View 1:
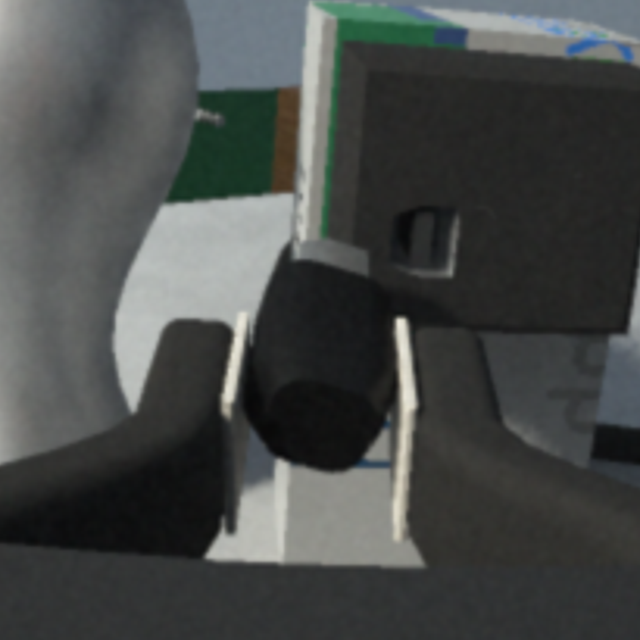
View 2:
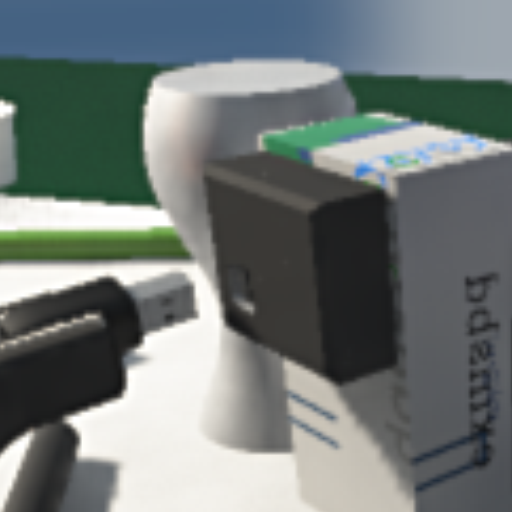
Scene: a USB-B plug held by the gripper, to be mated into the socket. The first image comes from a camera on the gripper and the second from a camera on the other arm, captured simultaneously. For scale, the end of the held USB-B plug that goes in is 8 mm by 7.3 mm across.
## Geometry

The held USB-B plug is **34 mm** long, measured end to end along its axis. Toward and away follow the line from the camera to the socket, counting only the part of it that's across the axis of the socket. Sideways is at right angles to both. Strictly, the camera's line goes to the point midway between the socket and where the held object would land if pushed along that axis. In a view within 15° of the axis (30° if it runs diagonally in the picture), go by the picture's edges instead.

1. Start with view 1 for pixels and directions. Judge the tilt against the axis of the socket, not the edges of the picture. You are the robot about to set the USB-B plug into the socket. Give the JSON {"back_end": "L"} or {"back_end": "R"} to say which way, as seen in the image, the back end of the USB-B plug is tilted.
{"back_end": "L"}
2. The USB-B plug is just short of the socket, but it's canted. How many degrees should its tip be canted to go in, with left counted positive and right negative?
+7°
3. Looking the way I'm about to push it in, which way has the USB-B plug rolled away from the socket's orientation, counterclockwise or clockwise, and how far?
Clockwise, 14°.
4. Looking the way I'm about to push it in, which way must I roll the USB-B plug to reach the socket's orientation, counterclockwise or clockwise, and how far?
Counterclockwise, 14°.
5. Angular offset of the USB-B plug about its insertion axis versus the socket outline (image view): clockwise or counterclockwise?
clockwise
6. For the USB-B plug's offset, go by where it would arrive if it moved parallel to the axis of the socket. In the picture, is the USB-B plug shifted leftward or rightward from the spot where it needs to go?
It's shifted leftward.
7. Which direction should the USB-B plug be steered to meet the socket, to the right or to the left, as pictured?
It should be steered to the right.
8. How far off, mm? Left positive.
12 mm
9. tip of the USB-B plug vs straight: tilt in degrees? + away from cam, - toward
-2°
